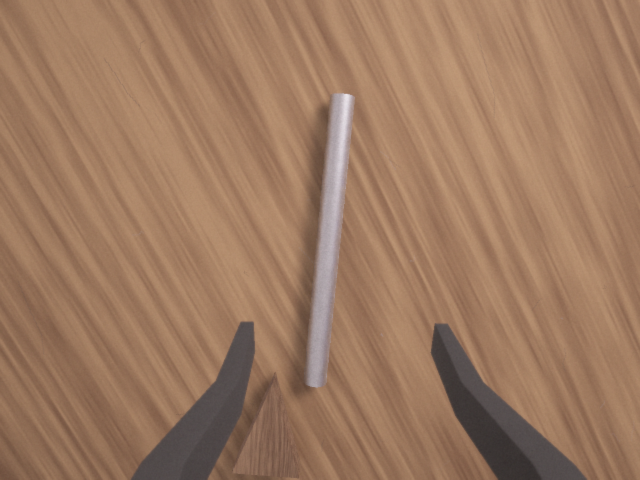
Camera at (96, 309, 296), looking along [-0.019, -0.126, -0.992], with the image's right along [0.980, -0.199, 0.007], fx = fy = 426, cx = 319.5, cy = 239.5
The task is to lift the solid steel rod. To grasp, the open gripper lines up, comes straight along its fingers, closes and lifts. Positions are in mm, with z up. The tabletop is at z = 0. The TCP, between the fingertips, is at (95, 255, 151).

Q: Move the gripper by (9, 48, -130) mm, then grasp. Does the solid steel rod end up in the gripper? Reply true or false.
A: false
